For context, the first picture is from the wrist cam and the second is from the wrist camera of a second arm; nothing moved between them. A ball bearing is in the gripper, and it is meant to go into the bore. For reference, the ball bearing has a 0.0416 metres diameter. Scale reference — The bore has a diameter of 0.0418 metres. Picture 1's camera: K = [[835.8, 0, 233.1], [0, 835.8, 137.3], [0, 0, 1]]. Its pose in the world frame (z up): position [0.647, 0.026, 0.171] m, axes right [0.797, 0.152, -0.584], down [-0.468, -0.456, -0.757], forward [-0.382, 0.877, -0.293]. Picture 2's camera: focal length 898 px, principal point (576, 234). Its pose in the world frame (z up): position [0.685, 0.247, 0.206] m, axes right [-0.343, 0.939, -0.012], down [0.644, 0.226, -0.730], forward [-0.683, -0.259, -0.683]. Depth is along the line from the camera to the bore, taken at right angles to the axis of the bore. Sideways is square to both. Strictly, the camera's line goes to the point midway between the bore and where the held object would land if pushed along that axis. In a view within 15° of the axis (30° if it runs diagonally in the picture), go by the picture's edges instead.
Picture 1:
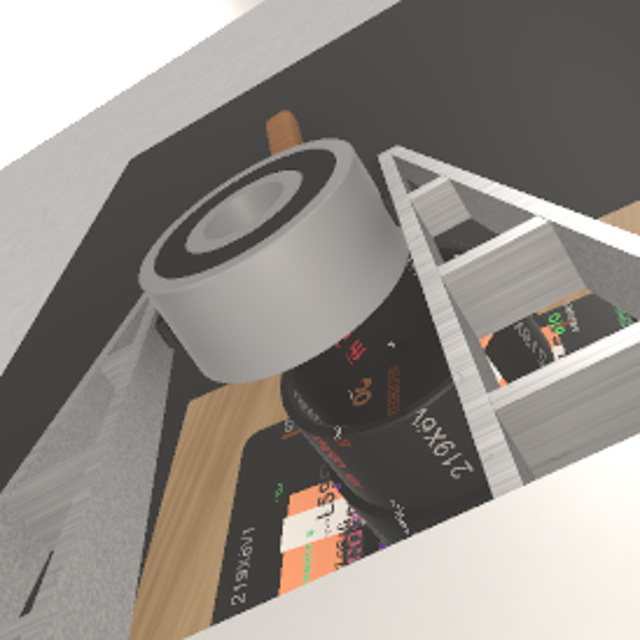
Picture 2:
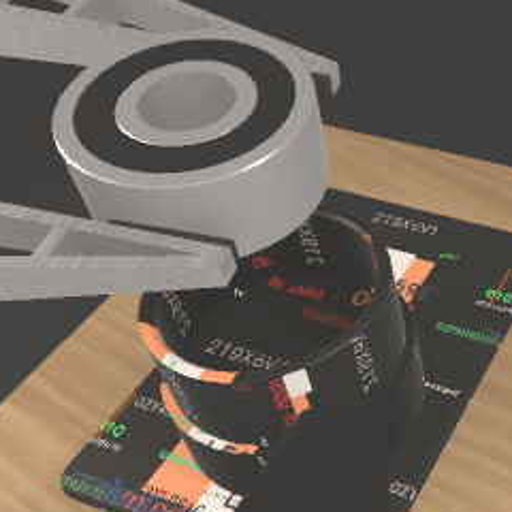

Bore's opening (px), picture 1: (384, 329)
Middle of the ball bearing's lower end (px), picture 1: (299, 295)
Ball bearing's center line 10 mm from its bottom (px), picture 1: (269, 249)
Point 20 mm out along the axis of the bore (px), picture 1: (324, 252)
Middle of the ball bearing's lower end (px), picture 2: (213, 179)
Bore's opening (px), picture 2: (267, 283)
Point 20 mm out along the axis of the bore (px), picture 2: (239, 204)
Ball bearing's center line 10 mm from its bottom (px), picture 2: (199, 138)
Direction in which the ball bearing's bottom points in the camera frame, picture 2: [-0.06, 0.67, 0.74]
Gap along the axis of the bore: 19.7 mm
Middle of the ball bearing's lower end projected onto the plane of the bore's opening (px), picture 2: (241, 256)
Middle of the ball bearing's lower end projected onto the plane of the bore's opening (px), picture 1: (361, 373)
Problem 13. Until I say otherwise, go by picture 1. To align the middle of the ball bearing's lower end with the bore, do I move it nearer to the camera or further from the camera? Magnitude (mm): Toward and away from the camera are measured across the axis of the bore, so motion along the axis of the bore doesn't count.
Further, 6.3 mm
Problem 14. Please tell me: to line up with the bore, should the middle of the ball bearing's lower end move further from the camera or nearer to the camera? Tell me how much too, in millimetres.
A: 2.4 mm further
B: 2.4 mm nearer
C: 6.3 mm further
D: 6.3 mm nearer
C
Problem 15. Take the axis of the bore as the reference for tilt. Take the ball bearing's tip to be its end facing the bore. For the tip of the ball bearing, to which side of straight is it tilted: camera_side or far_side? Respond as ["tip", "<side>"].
["tip", "camera_side"]
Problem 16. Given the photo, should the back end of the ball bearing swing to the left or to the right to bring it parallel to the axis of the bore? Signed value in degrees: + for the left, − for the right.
5
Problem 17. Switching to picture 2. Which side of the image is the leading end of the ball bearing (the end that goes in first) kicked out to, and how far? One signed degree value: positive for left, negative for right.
2°
